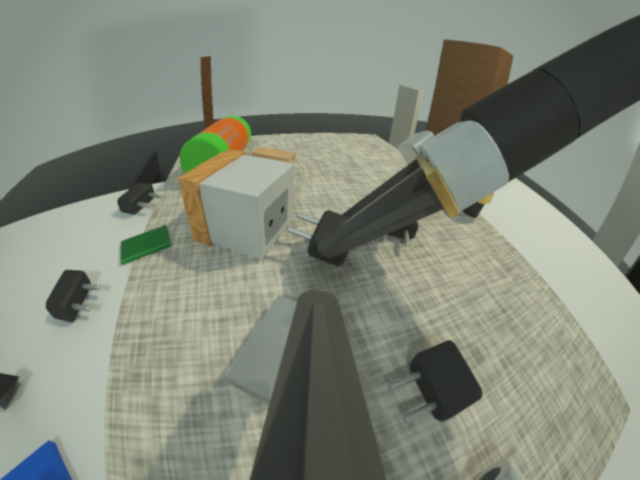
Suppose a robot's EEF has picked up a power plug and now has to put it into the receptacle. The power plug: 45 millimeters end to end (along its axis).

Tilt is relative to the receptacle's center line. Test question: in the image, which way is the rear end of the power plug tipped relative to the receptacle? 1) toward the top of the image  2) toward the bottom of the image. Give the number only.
2

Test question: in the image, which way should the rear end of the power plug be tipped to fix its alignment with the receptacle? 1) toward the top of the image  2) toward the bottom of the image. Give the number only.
1

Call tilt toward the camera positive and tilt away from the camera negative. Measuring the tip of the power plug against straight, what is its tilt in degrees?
+8°

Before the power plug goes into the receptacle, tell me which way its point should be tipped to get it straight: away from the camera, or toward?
Away
